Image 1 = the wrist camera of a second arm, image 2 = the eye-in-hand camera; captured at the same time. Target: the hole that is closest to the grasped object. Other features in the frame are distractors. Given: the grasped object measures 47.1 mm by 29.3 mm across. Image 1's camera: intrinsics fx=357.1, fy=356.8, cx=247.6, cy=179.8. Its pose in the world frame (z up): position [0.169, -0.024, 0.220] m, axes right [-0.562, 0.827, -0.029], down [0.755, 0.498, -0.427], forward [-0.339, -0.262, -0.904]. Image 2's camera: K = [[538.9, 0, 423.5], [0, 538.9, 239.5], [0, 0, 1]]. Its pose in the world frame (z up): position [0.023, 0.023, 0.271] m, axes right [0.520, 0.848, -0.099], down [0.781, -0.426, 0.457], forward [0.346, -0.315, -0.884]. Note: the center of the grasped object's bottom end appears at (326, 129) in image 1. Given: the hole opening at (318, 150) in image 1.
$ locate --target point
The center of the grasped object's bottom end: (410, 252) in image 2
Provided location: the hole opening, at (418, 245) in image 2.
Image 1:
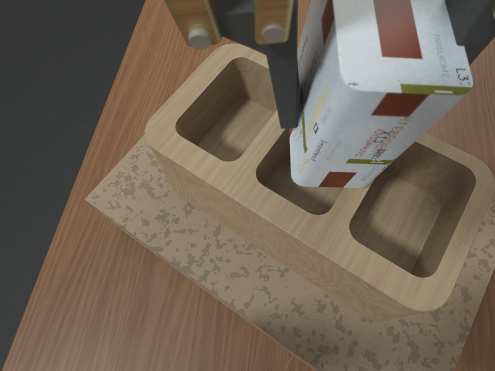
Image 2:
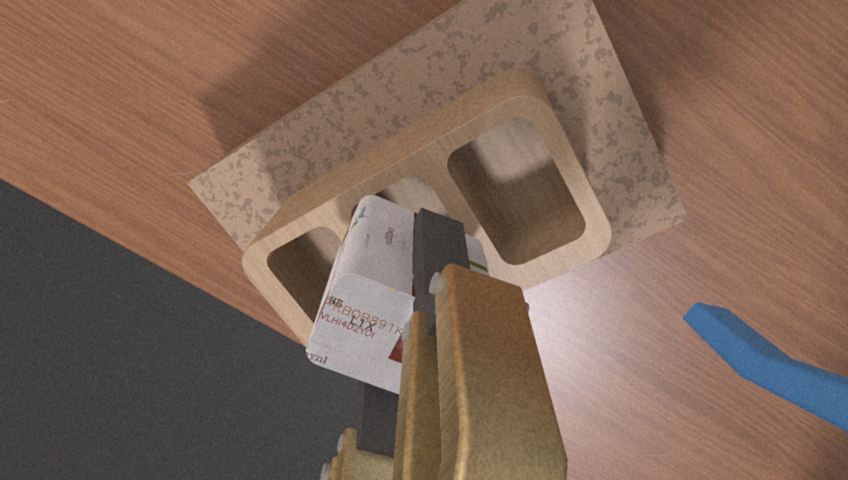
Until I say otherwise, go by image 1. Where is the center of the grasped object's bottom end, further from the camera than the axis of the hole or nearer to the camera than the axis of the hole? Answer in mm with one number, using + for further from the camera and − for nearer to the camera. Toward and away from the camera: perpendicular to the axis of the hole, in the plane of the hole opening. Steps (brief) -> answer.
Image 1: leading end at (326, 129), hole at (318, 150)
Image 2: leading end at (410, 252), hole at (418, 245)
Let g be the gap along the axis, d the offset away from image 1's camera, and s the offset to the right in image 1
s ≈ 1.0 mm
In image 1 it looks 8.4 mm out along the axis: 0.52 g + 0.85 d - 0.01 s = 8.4
In image 2 it looks 2.9 mm out along the axis: 0.48 g - 0.46 d - 0.75 s = 2.9
Solving: g = 10.8 mm, d = 3.3 mm
Answer: 3.3
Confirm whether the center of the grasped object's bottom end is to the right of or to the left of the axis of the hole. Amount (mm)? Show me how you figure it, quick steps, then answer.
Leading end at (326, 129), hole at (318, 150)
Gap along the axis ≈ 10.8 mm
Pushed straight in, it lands at (322, 144)
Its miss has a component of 2.5 px to the right
Scale that way ≈ 2.47 px/mm
Offset = 2.5 / 2.47 = 1.0 mm
Answer: right, 1.0 mm
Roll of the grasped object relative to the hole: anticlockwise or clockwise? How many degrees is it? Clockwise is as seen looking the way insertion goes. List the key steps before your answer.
Across its leading end, its midline runs from (289, 128) to (364, 131)
Matched to the hole, that would run from (294, 110) to (360, 150)
So it's rolled about 34° anticlockwise
Answer: anticlockwise, 34°
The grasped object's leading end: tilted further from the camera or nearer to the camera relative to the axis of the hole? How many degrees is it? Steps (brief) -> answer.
If it were straight, the grasped object would be seen about 35° from end-on
It's seen about 33° from end-on
Its back end leans 35 - 33 = 2° nearer to the camera, so its leading end points further from the camera
Answer: further, 2°
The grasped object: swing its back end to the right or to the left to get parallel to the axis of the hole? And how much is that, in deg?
left, 7°
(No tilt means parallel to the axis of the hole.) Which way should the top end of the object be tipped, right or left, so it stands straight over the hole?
It should be tipped left.
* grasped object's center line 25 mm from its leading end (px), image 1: (348, 91)
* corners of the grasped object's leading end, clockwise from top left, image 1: (287, 77), (357, 80), (371, 188), (291, 186)
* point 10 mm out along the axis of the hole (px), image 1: (321, 137)
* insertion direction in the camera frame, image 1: [0.03, 0.43, 0.90]
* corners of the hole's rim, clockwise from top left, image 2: (344, 211), (420, 169), (489, 279), (416, 312)
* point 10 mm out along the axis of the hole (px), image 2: (415, 258)
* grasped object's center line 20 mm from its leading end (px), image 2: (409, 278)
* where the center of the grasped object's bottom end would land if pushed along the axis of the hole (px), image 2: (413, 238)
